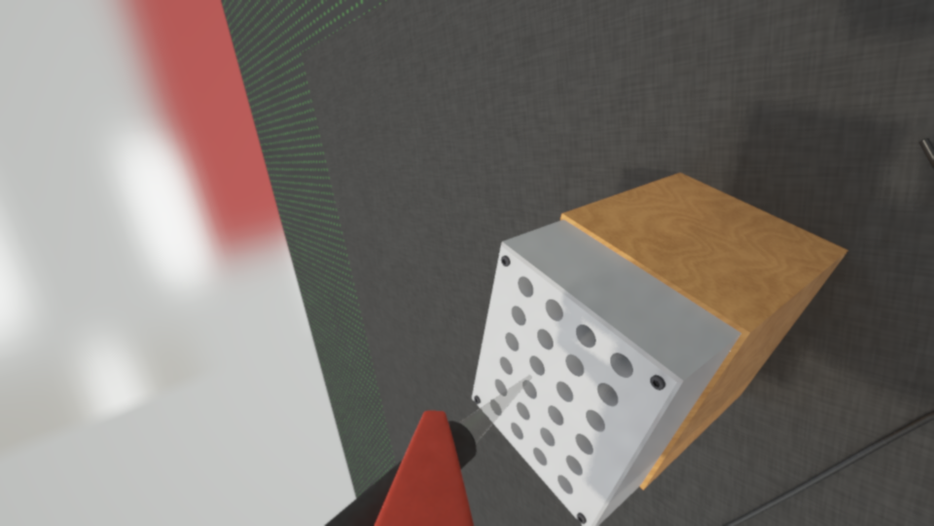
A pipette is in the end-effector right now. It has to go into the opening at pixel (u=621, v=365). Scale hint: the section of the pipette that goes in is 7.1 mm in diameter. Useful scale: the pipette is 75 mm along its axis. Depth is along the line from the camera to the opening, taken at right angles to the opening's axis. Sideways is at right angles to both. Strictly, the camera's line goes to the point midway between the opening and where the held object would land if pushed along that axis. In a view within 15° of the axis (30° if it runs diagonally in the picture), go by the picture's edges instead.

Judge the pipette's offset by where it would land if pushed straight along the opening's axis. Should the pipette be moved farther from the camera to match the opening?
No

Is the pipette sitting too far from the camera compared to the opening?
Yes

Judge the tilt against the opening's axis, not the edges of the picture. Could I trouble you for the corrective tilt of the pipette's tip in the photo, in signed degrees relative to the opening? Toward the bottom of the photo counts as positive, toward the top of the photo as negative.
+8°

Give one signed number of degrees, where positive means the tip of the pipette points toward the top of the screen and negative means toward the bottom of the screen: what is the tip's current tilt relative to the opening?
8

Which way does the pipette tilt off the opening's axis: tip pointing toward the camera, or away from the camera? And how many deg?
7 deg away

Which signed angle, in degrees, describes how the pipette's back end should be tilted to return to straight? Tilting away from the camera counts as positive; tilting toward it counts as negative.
+7°
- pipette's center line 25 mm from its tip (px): (477, 423)
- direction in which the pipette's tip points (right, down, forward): [0.65, -0.33, 0.68]

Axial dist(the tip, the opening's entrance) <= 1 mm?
no
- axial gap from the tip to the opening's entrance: 32 mm
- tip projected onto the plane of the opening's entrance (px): (596, 336)
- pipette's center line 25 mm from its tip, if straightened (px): (465, 415)
